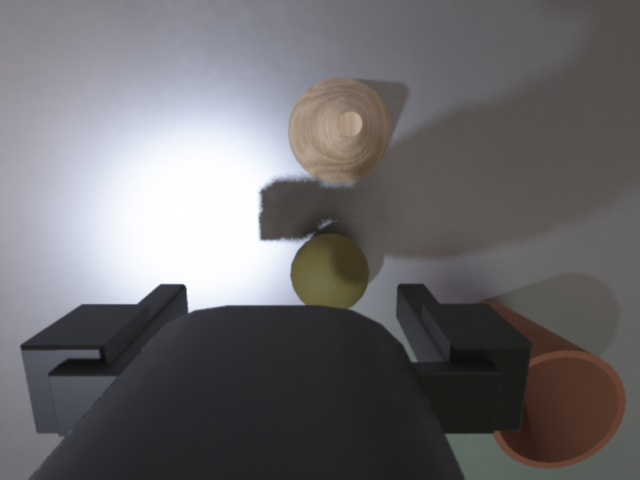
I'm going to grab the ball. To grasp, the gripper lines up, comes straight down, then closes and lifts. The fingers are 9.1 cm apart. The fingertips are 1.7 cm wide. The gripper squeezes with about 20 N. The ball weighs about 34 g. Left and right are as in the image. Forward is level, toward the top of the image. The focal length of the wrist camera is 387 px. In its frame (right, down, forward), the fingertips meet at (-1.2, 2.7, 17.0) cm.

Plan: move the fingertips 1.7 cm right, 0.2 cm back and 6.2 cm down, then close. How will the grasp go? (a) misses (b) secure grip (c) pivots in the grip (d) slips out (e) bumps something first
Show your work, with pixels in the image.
Open fingertips: (250, 264) and (404, 264)
Their height above the table: 2.8 cm
Way in: clear.
The fingers overlap it by 2.0 cm from their tips.
Width at the pads: 4.6 cm
Once gripped, the pads press on it about 10° from head-on.
Weight: about 34 g
Center of mass: (329, 273), 0.6 cm horizontally from the middle of where it's gripped
The pads can hold that.
Answer: b
